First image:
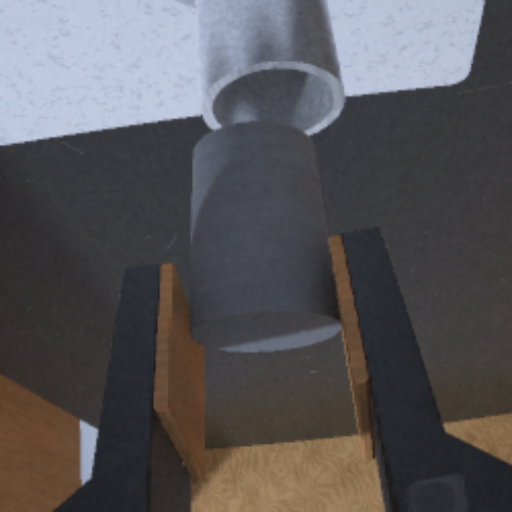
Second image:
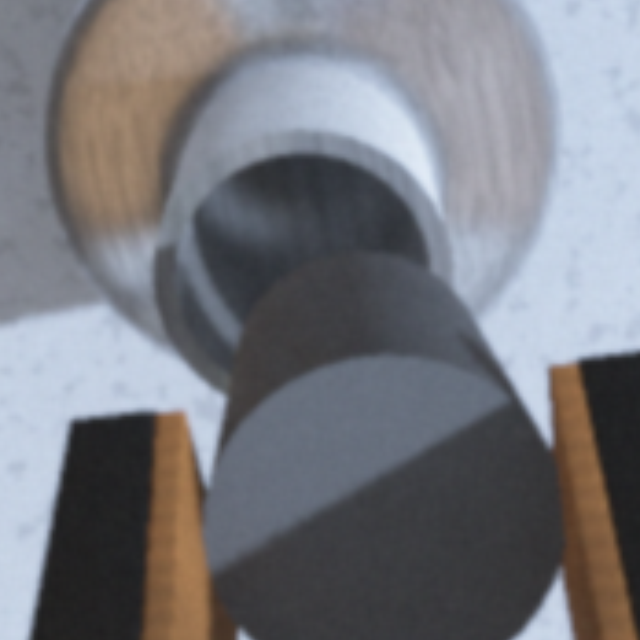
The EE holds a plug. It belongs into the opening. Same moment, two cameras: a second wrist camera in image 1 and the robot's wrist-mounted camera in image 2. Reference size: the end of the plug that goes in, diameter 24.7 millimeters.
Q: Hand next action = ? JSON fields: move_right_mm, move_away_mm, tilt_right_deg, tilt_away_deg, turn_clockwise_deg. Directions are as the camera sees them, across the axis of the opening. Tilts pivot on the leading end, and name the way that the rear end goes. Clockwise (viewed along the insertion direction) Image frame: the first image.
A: {"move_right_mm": 4.9, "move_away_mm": 5.2, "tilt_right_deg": 1, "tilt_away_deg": -2, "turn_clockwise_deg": 0}
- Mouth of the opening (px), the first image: [273, 105]
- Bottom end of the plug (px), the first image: [253, 153]
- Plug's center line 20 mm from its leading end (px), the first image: [260, 250]
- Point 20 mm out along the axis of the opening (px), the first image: [283, 190]
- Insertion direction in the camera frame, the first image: [-0.07, -0.89, 0.44]
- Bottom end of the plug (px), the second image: [359, 372]
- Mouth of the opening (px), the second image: [303, 277]
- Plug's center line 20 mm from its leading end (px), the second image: [373, 451]
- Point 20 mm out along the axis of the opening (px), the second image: [302, 344]
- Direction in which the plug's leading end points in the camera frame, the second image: [-0.04, -0.28, 0.96]
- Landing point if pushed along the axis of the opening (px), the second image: [355, 324]
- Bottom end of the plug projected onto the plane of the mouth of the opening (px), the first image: [248, 93]
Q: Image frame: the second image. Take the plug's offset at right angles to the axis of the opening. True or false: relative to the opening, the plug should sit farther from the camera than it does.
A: False
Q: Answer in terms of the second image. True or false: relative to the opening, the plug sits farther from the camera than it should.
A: True
